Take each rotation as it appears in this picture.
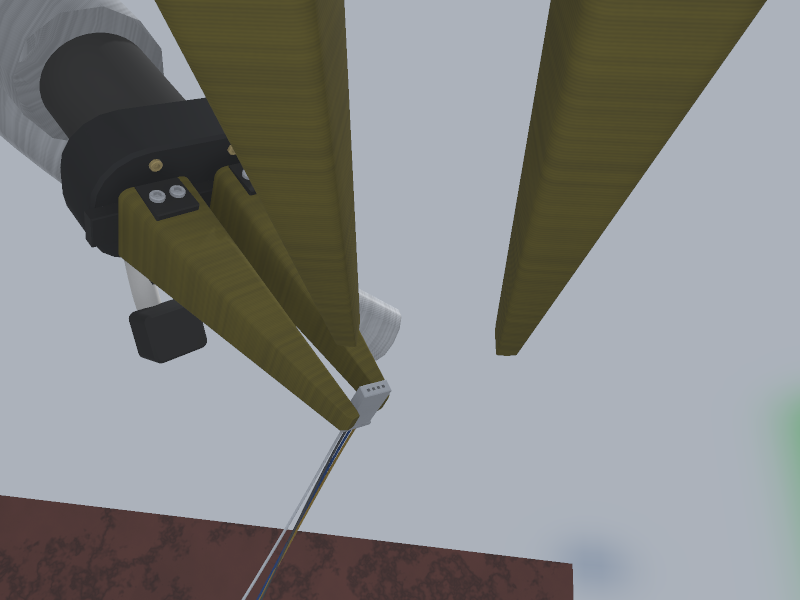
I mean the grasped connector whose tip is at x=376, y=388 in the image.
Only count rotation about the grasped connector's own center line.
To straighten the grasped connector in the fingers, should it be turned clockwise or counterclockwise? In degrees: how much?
Counterclockwise, 15°
